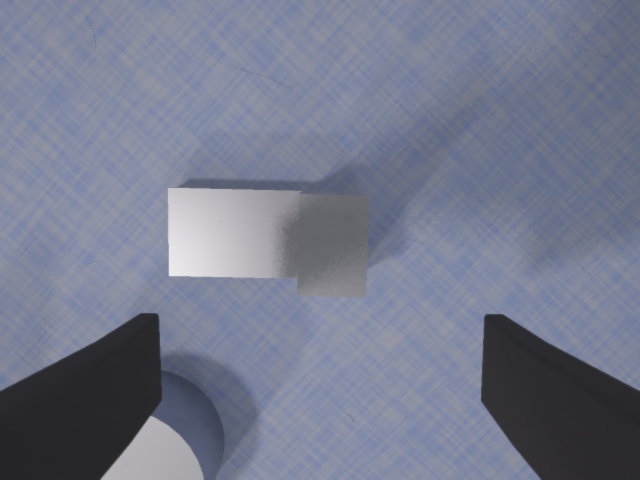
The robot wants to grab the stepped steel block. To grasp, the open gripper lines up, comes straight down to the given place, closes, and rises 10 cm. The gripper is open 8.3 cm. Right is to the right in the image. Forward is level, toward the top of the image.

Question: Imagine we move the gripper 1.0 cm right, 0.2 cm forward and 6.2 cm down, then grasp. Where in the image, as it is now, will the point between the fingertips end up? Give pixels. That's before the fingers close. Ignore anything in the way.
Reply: [346, 295]

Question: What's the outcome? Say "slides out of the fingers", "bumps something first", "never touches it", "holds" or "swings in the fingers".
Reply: holds

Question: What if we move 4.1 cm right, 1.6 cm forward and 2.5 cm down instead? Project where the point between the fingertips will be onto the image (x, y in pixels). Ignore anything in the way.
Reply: [459, 280]

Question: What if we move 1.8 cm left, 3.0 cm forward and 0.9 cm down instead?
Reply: [255, 237]

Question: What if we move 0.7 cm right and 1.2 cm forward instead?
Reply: [347, 312]
